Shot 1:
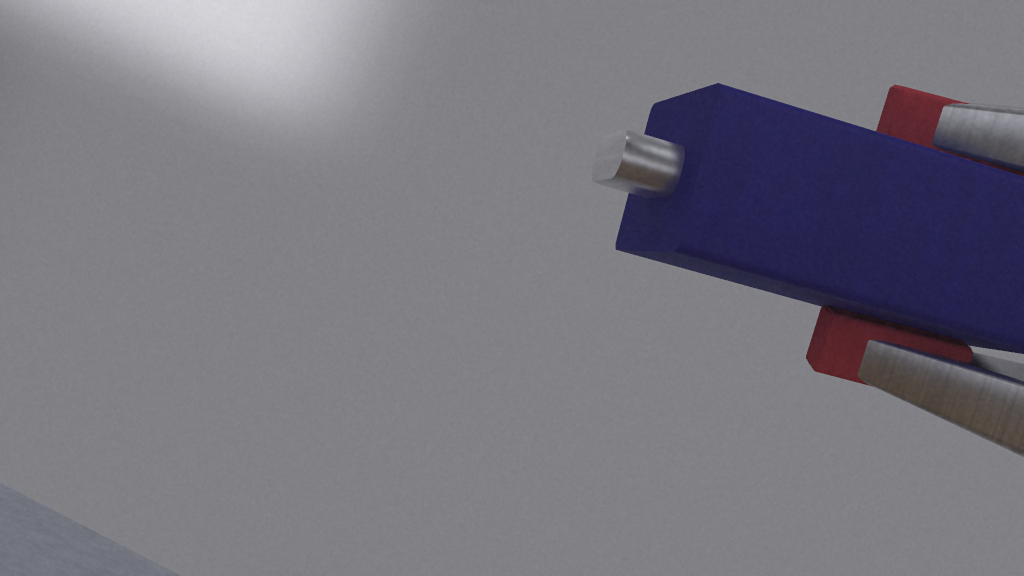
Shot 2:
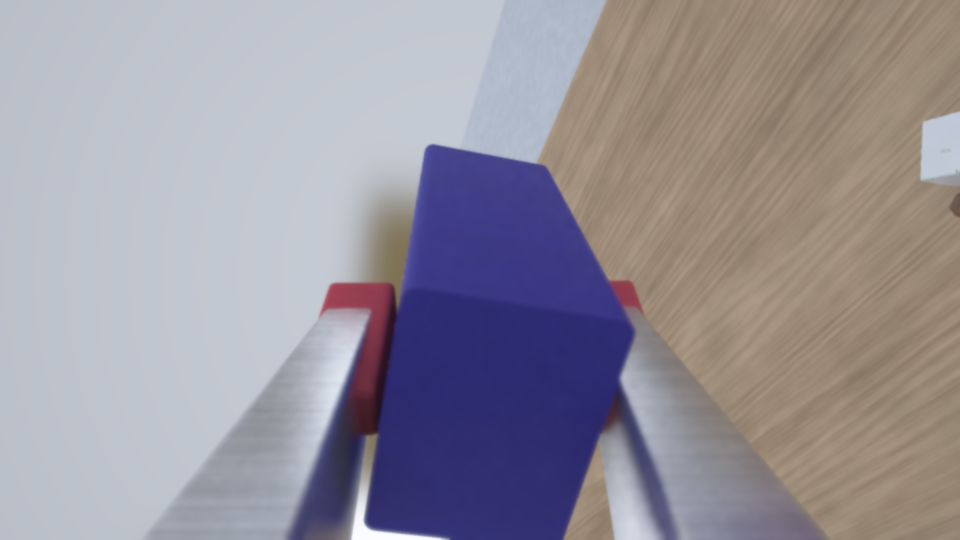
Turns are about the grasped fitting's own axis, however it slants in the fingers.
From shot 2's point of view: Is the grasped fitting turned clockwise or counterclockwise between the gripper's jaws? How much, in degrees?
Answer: 12 degrees clockwise
